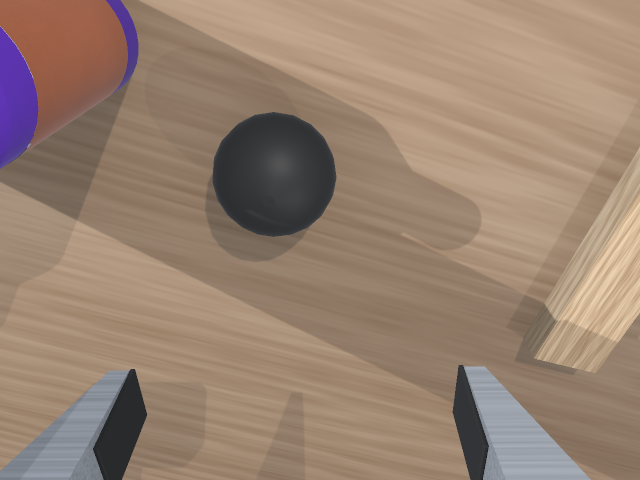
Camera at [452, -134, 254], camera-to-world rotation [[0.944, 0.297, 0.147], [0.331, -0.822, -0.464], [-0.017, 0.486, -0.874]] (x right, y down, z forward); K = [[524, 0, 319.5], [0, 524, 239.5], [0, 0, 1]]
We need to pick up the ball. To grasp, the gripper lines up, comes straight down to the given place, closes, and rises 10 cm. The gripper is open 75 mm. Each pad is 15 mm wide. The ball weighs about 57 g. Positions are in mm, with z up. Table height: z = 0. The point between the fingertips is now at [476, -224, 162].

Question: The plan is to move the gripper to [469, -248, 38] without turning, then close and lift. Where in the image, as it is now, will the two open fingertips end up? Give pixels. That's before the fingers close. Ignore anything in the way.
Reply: [201, 227] and [362, 223]

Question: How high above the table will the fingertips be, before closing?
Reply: 38 mm

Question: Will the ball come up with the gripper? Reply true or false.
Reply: false
